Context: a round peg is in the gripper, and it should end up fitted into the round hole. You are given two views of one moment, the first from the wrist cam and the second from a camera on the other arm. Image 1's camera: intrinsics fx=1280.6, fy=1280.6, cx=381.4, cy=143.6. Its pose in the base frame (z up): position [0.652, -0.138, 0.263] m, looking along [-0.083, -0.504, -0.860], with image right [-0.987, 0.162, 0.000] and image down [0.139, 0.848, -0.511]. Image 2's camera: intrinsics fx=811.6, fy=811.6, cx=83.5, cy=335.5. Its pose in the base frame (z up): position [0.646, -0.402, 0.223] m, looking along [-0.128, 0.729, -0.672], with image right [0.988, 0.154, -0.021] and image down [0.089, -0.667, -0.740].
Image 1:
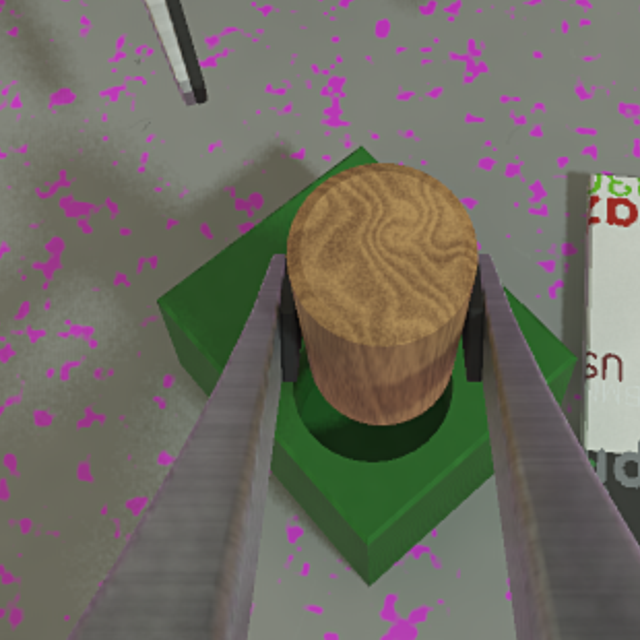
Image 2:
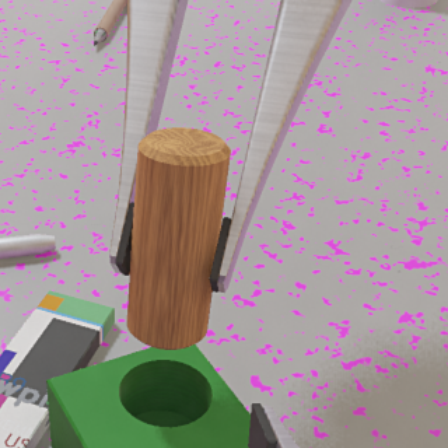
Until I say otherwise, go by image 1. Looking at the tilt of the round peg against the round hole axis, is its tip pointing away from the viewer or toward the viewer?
away

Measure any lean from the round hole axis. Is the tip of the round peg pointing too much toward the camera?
No

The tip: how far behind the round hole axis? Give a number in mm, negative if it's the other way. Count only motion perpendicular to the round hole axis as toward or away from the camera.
-3.4

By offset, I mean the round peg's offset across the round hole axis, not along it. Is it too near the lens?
Yes
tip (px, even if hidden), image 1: x=381, y=354
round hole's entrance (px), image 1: x=372, y=383
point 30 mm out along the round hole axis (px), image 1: x=371, y=320
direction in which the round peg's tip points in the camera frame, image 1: [0.00, 0.38, 0.93]
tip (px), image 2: x=166, y=330
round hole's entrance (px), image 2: x=165, y=392
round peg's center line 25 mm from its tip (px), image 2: x=173, y=257
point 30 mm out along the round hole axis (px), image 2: x=170, y=321
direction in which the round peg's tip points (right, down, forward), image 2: [-0.02, 0.83, 0.56]
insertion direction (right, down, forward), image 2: [0.02, 0.74, 0.67]
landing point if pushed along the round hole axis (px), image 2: x=163, y=383
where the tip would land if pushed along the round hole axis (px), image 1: x=381, y=400

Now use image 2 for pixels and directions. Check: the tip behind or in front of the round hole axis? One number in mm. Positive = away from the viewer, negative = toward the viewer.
3.6

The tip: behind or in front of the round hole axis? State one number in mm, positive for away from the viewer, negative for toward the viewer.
3.6
